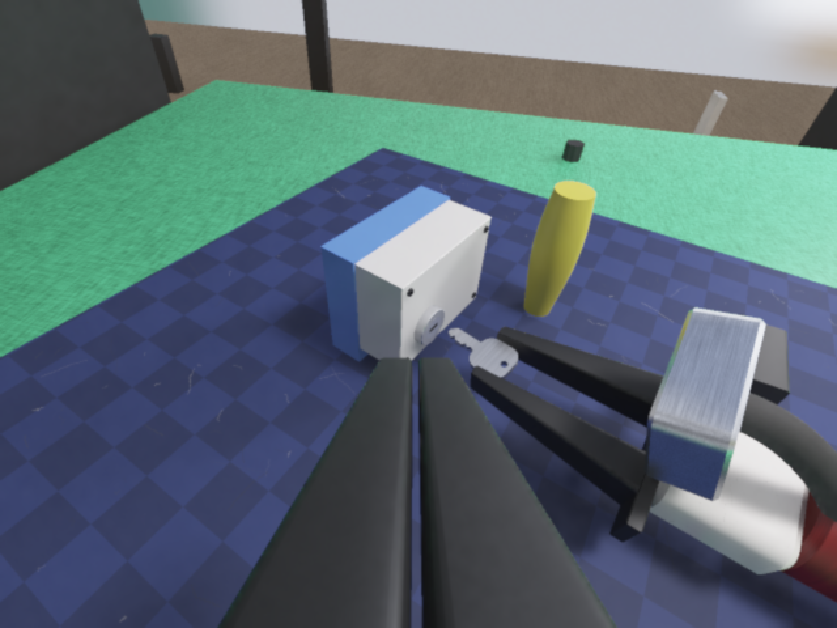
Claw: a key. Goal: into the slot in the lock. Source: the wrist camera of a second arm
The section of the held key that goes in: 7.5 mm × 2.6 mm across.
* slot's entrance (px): (433, 327)
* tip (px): (450, 331)
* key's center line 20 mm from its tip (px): (479, 350)
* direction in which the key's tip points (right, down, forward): [-0.71, -0.47, 0.52]
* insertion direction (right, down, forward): [-0.80, -0.44, 0.41]
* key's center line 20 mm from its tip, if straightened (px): (481, 348)
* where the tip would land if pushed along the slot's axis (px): (436, 324)

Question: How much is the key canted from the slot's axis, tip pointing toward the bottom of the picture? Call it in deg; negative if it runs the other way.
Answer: -4

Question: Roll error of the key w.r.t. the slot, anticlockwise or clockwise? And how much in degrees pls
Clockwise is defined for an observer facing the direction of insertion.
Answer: Can't tell exactly from this view: somewhere between 14° clockwise and 31° anticlockwise. A closer look or another angle would help.

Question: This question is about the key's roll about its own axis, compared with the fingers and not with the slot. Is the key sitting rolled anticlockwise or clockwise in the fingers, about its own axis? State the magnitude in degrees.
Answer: Hard to tell from this view: somewhere between 34° clockwise and 11° anticlockwise. A closer look or another angle would help.

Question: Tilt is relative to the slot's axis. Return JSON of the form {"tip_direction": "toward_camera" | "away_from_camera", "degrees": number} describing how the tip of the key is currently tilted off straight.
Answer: {"tip_direction": "away_from_camera", "degrees": 7}

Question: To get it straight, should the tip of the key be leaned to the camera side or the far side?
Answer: Lean it 7° to the camera side.

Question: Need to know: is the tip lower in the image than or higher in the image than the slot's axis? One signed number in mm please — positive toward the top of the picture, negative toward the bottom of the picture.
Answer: 2
